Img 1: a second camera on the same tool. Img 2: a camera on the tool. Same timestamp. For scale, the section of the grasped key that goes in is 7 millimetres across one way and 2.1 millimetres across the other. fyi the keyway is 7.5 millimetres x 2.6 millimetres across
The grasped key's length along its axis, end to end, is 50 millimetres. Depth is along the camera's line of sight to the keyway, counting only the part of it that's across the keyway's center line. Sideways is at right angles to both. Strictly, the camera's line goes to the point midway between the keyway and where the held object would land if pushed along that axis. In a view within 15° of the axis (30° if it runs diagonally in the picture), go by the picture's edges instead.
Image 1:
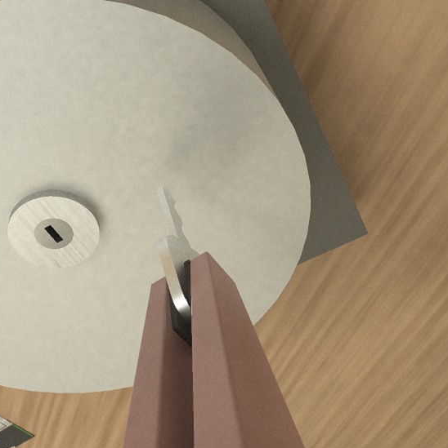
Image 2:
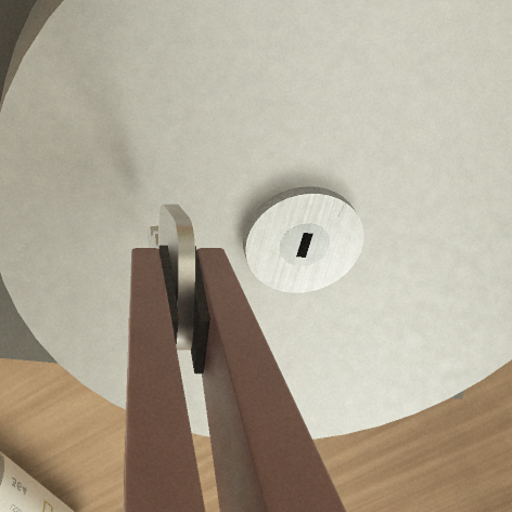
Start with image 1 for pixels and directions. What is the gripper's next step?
Swing the grasped key's tail end 9° to the left and 16° toward the viewer, pivoting on its tip. Twist it 7° clockwise, as seen from its tail end. Move the grasped key 35.4 mm to the left and 19.8 mm away from the viewer. Then slide it straight in.
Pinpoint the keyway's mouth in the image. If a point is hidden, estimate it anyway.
[53, 234]
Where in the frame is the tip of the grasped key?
[163, 187]
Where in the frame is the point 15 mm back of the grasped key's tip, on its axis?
[175, 225]
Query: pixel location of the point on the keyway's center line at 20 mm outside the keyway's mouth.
[50, 274]
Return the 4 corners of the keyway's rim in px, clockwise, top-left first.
[43, 228], [50, 224], [63, 239], [57, 242]
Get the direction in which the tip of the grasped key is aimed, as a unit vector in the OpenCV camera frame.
[-0.20, -0.79, 0.57]
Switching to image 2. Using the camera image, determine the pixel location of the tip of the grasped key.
[151, 233]
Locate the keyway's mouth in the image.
[304, 245]
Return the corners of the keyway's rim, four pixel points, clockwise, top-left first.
[303, 232], [313, 233], [305, 257], [295, 256]
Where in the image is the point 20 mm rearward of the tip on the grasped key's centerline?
[163, 254]
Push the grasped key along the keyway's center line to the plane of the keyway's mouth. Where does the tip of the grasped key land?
[150, 225]
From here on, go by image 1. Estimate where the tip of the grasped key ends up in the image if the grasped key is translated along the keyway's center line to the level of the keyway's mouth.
[162, 180]
